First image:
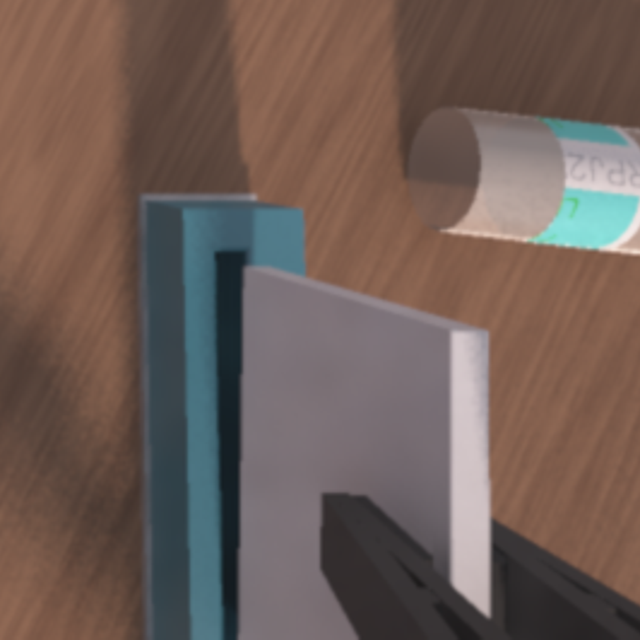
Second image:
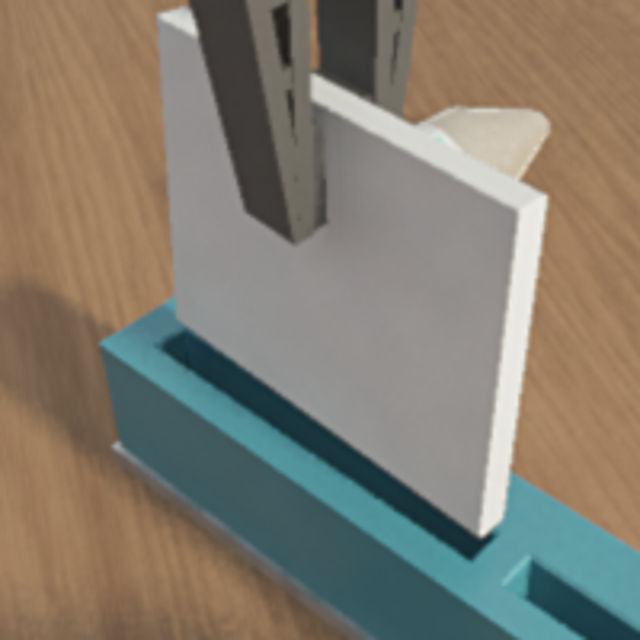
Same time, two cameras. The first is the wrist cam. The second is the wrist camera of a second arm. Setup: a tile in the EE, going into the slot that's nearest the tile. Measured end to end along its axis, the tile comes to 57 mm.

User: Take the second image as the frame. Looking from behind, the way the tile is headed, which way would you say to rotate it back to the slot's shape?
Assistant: Counterclockwise.

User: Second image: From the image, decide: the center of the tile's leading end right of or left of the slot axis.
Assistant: right

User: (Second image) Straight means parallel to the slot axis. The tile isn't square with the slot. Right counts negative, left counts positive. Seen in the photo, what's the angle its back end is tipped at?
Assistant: -3°

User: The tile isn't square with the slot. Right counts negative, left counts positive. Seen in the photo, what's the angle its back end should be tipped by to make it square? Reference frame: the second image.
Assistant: 3°

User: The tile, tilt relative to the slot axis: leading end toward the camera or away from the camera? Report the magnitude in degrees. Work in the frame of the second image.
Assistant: 3 deg toward
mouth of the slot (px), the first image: (235, 443)
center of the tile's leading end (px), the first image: (253, 461)
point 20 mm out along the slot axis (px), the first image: (280, 482)
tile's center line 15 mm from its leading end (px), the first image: (295, 492)
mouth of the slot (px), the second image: (314, 432)
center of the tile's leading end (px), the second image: (326, 411)
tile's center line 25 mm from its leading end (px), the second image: (329, 287)
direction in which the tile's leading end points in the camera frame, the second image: [-0.10, 0.83, 0.55]
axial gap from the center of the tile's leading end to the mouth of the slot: 5 mm
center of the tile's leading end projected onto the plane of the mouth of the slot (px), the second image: (327, 432)
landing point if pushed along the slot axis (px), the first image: (243, 452)

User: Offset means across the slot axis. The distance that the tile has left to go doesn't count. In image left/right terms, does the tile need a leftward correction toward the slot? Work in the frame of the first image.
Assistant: Yes

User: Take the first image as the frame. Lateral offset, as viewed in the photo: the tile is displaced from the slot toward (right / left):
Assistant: Right
